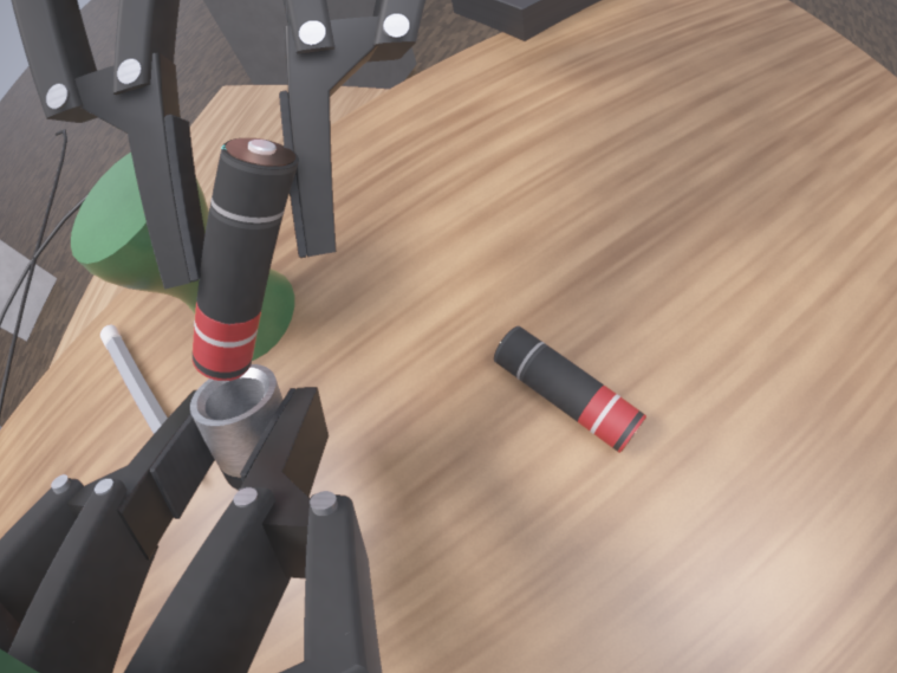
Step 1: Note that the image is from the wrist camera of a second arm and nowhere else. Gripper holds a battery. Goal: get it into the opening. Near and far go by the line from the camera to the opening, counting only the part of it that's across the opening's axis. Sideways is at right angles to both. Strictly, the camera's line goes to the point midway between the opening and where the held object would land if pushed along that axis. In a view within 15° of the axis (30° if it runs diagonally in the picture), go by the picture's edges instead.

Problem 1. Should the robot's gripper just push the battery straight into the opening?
Not yet. Tilt the battery's rear end 20.7° to the left and 16.5° further from the camera, pivoting on its tip. Move the battery 0.6 mm to the left and 2.1 mm nearer to the camera. Then guide it straight in.
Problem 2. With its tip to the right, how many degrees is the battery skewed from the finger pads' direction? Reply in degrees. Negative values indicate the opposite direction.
-21.8
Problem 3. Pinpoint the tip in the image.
(221, 360)
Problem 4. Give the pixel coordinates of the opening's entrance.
(232, 392)
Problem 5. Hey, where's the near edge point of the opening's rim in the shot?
(239, 410)
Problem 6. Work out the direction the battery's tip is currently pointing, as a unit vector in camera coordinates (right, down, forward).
[-0.43, 0.66, 0.61]
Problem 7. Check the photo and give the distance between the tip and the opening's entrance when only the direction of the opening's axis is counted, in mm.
8.1
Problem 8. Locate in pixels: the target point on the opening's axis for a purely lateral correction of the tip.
(221, 365)
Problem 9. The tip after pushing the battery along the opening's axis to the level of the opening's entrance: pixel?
(232, 387)
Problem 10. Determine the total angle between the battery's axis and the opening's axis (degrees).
26.3
